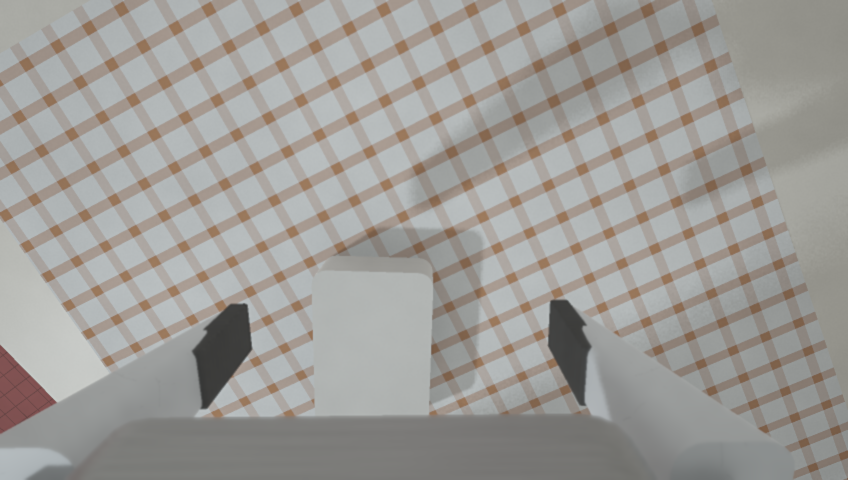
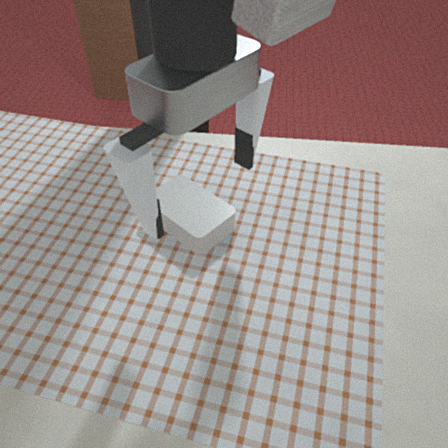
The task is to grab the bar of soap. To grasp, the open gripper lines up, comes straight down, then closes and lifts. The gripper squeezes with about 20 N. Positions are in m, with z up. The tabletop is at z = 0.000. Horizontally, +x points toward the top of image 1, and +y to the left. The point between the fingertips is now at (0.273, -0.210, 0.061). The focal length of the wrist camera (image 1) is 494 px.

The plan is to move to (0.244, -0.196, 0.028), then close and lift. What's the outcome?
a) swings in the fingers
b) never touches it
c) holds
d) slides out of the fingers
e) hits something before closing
b
